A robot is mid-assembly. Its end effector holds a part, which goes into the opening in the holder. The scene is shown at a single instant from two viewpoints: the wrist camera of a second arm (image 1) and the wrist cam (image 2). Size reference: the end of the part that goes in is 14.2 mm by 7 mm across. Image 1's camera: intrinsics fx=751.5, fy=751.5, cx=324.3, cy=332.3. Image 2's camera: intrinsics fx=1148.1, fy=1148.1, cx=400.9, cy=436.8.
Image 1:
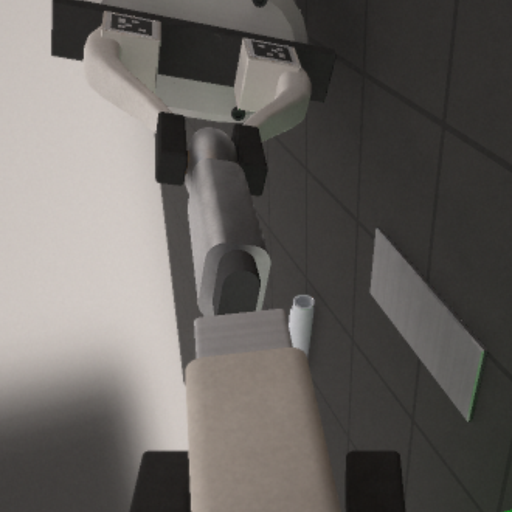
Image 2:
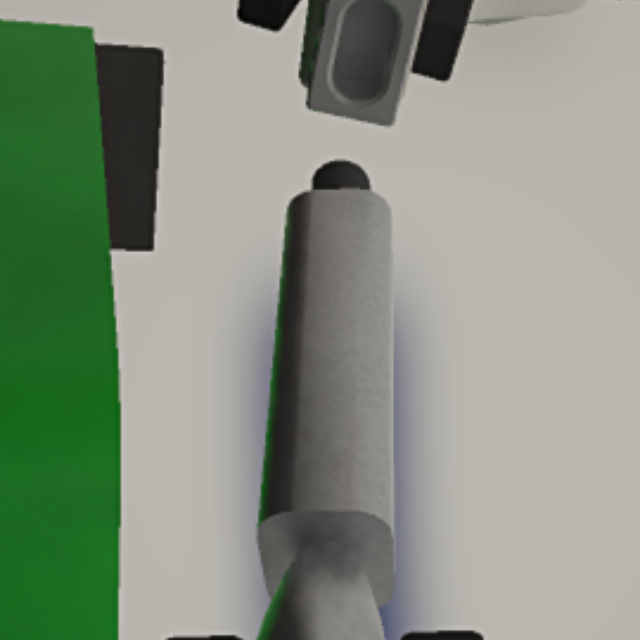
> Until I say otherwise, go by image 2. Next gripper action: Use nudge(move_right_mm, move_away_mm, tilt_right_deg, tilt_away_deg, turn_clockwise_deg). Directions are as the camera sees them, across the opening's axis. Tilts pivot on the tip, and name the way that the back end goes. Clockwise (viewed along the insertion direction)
nudge(2.0, -9.0, 0, -9, 14)

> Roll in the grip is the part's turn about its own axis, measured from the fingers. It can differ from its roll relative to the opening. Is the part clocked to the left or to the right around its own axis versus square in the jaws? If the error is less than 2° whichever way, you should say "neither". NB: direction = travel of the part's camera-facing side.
neither
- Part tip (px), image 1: (238,303)
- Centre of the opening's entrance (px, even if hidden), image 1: (244,363)
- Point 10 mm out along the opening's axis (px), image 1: (238,319)
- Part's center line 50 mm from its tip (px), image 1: (216,197)
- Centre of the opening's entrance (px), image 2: (364,52)
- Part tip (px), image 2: (342,205)
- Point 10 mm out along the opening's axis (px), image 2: (363,83)
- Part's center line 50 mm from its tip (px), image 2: (328,540)
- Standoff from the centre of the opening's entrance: 25.3 mm
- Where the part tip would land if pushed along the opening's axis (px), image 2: (347,115)
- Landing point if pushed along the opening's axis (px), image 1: (251,406)
